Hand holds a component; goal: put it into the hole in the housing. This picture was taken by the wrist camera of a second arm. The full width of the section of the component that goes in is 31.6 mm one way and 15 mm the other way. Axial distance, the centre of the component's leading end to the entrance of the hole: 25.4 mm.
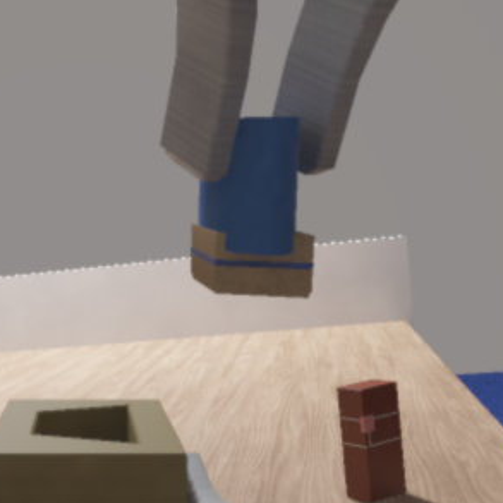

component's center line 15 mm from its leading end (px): (244, 203)
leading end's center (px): (241, 285)

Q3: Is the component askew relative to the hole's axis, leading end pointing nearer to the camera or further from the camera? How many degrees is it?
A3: further, 6 degrees

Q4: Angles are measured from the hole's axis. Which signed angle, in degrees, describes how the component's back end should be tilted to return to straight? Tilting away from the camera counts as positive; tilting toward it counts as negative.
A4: +6°
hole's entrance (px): (84, 422)
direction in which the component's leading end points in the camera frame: [0.00, 0.99, 0.17]
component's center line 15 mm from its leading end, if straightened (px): (242, 203)
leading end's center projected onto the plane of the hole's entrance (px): (240, 422)

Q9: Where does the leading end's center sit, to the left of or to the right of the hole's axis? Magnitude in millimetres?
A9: right, 29 mm

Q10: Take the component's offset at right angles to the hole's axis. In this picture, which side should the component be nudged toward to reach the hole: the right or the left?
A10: It should be nudged toward the left.

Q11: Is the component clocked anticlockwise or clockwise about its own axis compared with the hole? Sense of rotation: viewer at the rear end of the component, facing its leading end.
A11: anticlockwise
